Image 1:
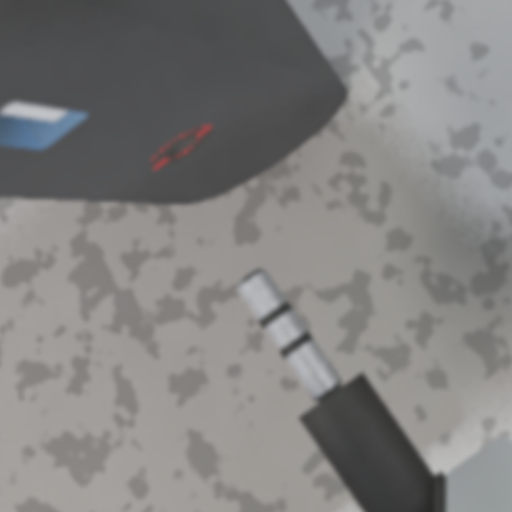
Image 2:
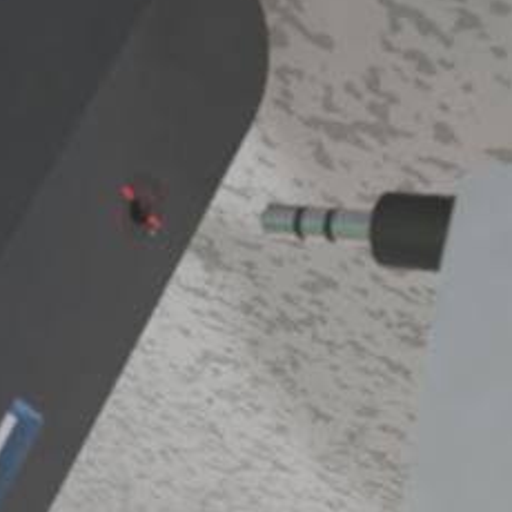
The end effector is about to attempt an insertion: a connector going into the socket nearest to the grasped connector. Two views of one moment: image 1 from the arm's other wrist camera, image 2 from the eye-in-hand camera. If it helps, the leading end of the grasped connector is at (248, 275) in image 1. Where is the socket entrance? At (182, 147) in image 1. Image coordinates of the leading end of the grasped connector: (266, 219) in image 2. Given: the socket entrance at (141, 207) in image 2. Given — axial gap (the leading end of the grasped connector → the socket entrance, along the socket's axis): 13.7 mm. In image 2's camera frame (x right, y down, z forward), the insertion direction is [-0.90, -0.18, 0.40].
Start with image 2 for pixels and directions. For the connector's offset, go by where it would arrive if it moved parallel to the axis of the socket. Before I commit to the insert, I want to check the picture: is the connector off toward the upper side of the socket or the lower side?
It's off toward the upper side in the picture.
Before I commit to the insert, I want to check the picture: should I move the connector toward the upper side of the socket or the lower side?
Move it toward the lower side in the picture.
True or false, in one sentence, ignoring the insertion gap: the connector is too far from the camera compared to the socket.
True, it is too far from the camera.
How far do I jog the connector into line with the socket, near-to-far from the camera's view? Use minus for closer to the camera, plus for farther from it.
-3.0 mm
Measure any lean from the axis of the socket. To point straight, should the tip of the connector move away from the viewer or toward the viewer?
away
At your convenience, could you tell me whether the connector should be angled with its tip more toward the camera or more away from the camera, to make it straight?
Away
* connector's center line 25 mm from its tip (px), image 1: (396, 489)
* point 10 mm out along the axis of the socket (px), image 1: (236, 231)
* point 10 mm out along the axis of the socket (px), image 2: (218, 221)
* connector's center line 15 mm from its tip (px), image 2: (396, 230)
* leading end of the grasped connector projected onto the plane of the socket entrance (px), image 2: (161, 200)
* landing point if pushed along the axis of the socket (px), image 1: (174, 161)
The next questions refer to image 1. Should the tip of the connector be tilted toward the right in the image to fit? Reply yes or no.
yes
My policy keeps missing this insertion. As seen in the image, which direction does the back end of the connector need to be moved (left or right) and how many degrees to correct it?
Left, 1.9 degrees
